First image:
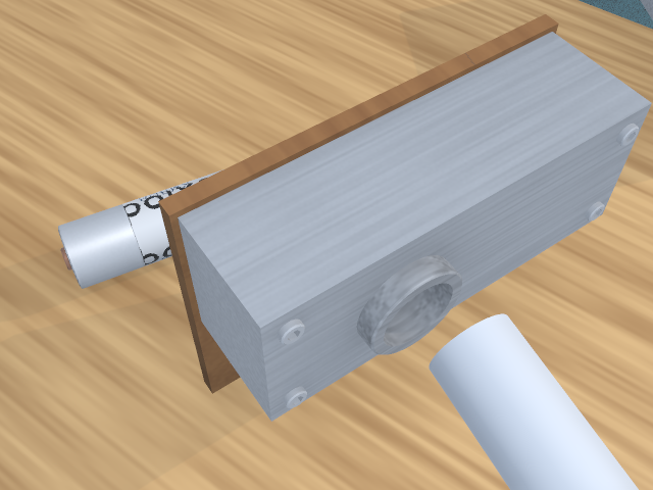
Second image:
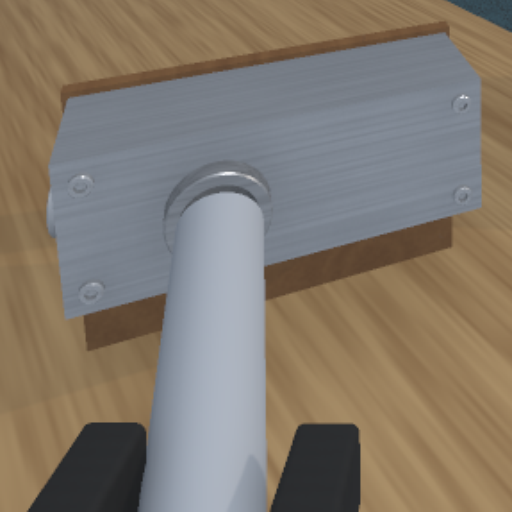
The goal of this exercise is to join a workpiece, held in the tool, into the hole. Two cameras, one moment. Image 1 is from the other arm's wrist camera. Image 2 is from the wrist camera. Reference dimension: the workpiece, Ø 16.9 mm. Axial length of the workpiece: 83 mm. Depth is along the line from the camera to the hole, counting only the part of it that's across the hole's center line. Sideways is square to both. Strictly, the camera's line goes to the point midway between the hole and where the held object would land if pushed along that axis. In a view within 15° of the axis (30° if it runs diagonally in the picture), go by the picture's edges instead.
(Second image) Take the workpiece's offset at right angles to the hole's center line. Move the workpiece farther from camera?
Yes
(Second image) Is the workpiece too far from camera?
No
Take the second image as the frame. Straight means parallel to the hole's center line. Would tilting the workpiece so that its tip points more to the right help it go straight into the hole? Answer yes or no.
no
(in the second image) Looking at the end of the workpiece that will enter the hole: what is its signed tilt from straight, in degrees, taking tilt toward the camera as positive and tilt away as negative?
6°
